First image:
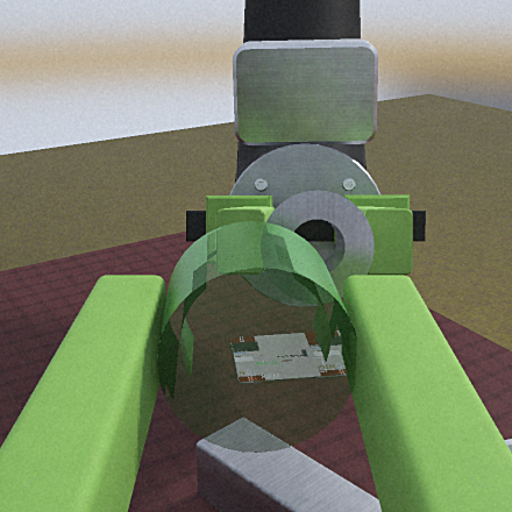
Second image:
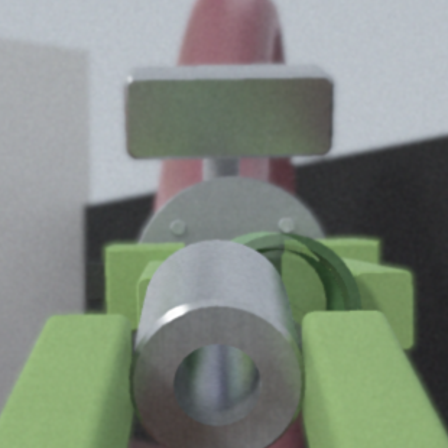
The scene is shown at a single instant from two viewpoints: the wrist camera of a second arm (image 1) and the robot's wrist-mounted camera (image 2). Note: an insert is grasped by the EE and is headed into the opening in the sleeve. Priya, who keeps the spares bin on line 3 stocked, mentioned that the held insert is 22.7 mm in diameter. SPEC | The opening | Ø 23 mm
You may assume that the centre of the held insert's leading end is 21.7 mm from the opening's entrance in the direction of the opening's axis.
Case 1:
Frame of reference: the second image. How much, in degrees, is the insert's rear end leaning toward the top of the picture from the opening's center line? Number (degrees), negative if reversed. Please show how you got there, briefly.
Leading end at [216, 310]
20 mm back along its center line: [217, 357]
If it were straight, that would be at [231, 323]
The difference has a component of 35.3 px toward the bottom of the picture
At about 7.31 px/mm, that's 35.3 / 7.31 = 4.8 mm
Its rear end leans asin(4.8 / 20) = 14° that way, so its leading end points toward the top of the picture
So: -14
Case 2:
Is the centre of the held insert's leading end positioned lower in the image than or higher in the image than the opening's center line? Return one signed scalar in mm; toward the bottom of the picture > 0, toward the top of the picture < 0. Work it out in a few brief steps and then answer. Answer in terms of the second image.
Leading end at [216, 310], opening at [283, 313]
Gap along the axis ≈ 21.7 mm
Pushed straight in, it lands at [204, 299]
Its miss has a component of 14.6 px toward the top of the picture
Scale that way ≈ 5.54 px/mm
Offset = 14.6 / 5.54 = 2.6 mm
So: -2.6
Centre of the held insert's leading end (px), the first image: [317, 247]
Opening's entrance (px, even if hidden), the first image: [250, 301]
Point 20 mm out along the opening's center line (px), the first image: [245, 265]
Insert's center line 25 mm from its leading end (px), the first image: [313, 240]
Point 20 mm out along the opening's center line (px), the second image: [305, 324]
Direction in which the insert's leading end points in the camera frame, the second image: [-0.02, -0.27, 0.96]
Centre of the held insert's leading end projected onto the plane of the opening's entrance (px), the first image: [333, 284]
